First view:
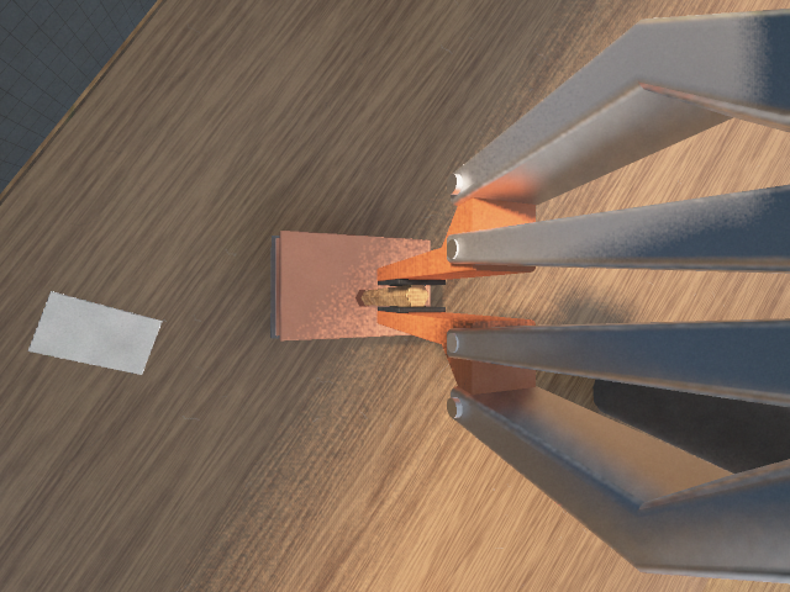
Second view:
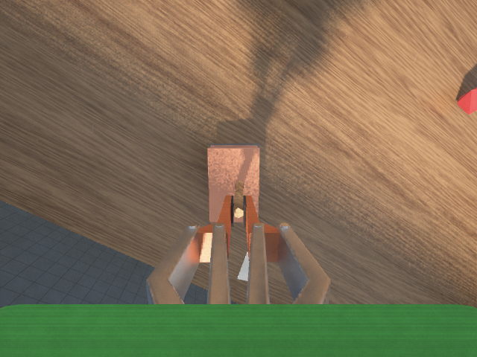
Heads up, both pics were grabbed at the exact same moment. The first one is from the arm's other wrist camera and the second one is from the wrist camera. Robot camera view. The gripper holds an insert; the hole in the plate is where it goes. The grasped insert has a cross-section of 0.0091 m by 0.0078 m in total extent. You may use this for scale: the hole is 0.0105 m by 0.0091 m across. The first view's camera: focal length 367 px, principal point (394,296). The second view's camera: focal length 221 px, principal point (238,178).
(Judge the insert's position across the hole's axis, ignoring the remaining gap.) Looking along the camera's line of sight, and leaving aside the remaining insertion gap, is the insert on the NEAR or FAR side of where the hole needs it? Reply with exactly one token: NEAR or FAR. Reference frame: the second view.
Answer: NEAR

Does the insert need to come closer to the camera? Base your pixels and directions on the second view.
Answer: No.

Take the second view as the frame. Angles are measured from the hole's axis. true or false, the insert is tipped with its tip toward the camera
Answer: true

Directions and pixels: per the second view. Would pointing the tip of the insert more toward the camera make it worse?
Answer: Yes

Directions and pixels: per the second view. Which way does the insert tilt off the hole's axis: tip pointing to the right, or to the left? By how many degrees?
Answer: 1 deg right

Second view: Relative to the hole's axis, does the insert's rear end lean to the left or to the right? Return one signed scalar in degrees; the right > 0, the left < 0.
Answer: -1

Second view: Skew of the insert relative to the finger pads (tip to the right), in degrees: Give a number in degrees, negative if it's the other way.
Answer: +1

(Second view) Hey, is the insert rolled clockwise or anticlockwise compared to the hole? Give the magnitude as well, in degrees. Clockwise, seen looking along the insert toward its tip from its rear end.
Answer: 0 deg
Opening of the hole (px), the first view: (364,297)
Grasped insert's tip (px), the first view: (369,297)
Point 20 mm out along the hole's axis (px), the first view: (377,298)
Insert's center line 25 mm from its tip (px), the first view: (382,297)
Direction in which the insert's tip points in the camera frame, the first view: [-0.32, 0.02, 0.95]
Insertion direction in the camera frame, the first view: [-0.38, 0.00, 0.92]
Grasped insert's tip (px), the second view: (239,184)
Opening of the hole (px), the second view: (239,185)
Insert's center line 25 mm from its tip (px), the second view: (239,192)
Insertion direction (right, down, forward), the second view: [0.00, -0.24, 0.97]
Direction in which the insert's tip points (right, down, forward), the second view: [0.02, -0.30, 0.95]
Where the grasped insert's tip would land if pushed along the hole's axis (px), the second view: (239,183)
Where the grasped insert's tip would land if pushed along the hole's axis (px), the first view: (367,297)
